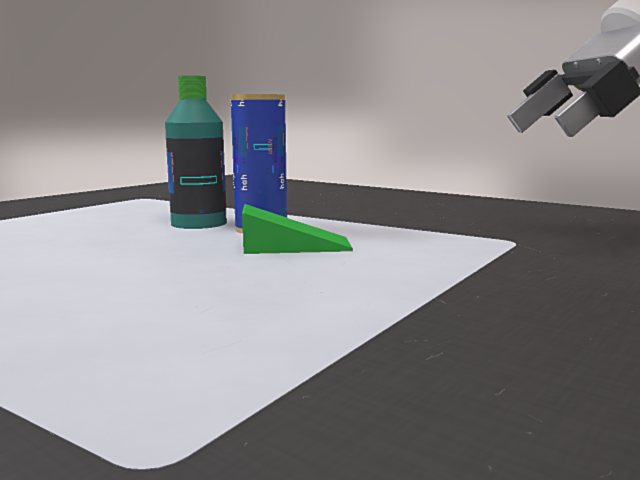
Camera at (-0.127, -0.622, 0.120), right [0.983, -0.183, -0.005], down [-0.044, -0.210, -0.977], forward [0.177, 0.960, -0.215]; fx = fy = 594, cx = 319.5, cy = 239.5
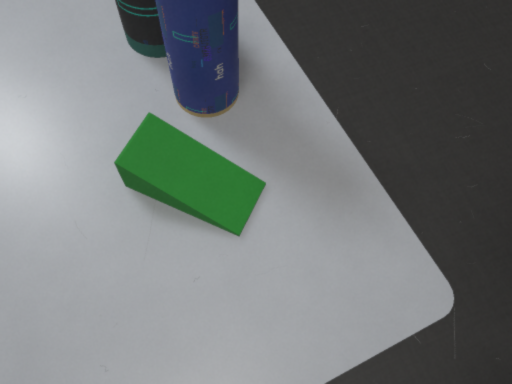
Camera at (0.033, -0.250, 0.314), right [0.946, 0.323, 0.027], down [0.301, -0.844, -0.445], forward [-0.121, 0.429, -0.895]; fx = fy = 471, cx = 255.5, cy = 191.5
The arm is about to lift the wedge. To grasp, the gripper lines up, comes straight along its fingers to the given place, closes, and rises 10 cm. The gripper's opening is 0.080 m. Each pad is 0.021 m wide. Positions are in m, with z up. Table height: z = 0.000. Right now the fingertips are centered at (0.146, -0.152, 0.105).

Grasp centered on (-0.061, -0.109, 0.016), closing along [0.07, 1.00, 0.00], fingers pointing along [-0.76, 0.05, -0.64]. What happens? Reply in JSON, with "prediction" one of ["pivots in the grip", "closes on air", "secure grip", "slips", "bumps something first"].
{"prediction": "secure grip"}
